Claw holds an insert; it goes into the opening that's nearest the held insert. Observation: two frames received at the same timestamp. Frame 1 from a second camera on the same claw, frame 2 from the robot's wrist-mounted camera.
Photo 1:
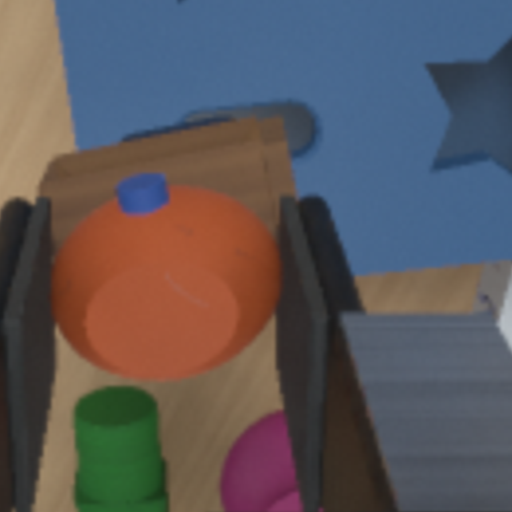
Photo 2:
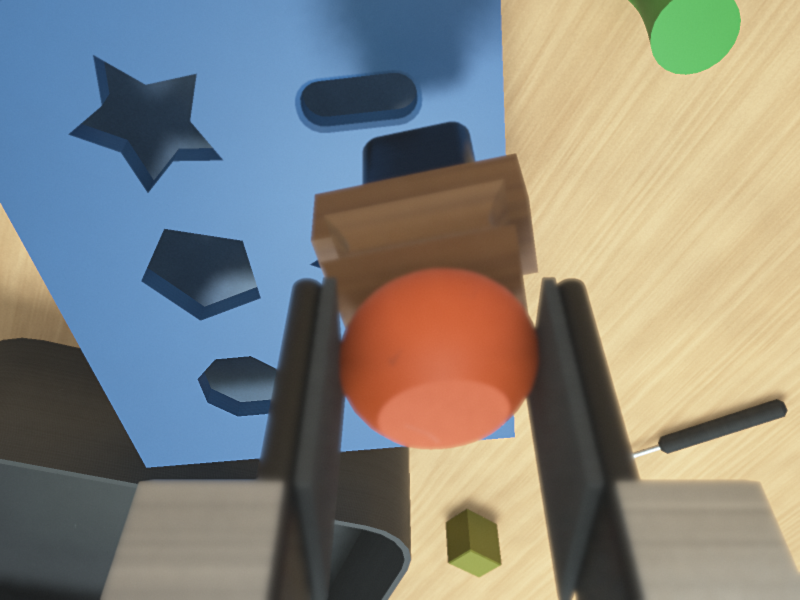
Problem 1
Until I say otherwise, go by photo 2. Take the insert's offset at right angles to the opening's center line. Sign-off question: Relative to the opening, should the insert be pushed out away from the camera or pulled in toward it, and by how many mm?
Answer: In toward the camera, 3 mm
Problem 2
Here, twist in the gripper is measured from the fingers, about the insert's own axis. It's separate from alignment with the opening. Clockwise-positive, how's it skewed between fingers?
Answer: -12°
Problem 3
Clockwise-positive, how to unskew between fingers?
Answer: +12°
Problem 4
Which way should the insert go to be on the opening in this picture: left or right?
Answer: left
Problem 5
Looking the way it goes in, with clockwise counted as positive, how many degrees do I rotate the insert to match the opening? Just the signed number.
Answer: +6
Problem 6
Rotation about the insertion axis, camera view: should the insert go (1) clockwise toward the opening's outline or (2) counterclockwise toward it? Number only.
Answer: 1
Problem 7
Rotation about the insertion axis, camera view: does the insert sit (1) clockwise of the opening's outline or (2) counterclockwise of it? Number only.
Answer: 2
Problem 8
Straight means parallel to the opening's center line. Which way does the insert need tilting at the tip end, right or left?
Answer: Right
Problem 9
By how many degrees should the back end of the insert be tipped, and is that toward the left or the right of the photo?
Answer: 2°, toward the left.
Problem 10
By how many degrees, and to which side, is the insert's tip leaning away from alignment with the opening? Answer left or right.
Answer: 2 degrees, left
